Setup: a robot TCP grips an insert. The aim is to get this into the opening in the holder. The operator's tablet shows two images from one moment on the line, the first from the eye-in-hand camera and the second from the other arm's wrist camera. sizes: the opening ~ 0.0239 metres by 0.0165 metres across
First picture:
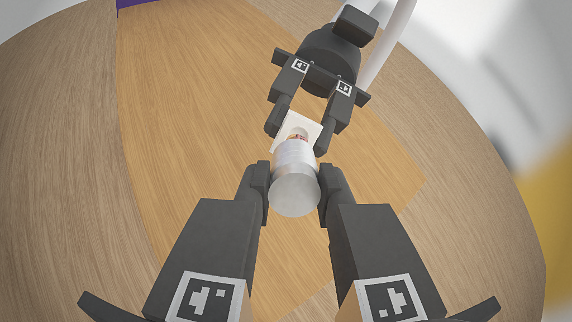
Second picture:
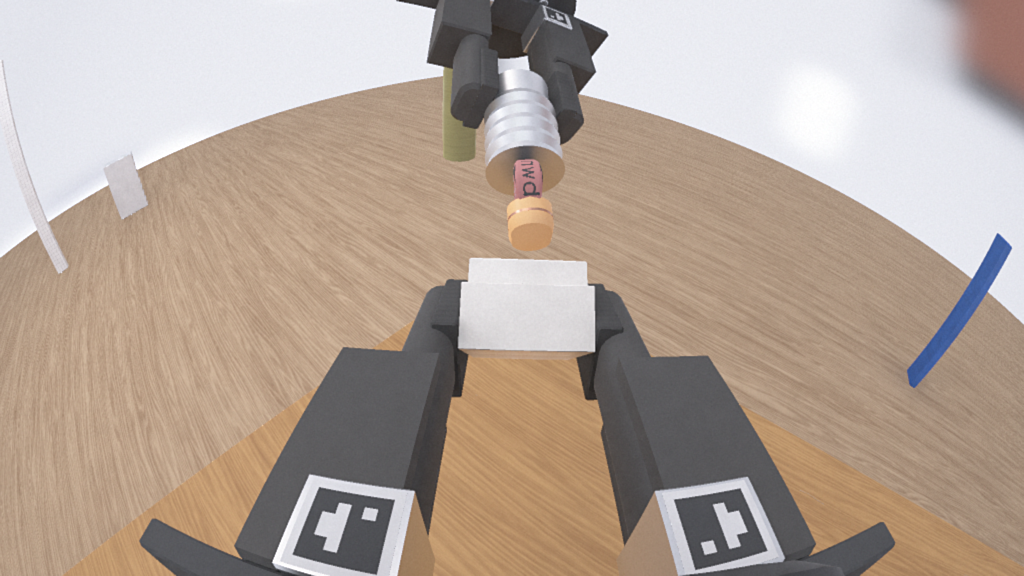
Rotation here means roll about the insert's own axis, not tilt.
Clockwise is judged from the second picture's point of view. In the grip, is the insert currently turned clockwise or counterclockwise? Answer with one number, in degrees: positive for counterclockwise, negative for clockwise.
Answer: 25
